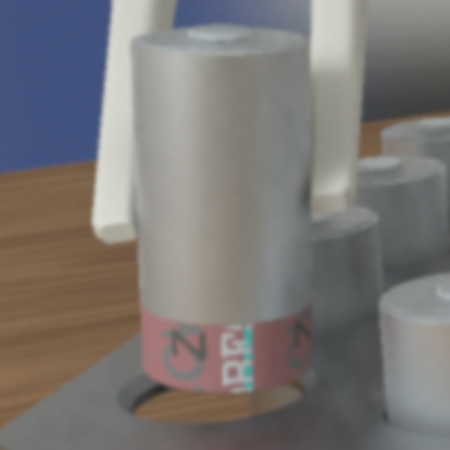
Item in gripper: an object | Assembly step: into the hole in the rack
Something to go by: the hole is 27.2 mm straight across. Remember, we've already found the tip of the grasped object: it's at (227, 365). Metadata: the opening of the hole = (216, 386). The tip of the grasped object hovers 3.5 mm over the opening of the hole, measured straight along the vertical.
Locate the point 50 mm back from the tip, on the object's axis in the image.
(220, 38)

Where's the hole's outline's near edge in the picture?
(219, 416)

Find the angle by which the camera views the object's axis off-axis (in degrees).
70°

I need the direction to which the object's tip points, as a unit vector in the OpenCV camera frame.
[-0.01, 0.94, 0.35]

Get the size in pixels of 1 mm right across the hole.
6.4

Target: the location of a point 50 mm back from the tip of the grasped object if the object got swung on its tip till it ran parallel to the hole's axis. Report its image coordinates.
(191, 38)

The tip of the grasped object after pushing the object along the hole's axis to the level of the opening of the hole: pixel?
(230, 386)

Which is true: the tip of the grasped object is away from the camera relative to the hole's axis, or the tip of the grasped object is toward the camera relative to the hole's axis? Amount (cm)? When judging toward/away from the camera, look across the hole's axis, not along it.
toward, 0.05 cm

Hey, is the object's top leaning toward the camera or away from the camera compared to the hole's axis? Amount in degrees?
toward, 1°

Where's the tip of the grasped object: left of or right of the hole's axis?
right

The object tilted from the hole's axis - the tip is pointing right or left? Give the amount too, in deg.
left, 5°

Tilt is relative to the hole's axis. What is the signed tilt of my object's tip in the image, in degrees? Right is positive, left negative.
-5°
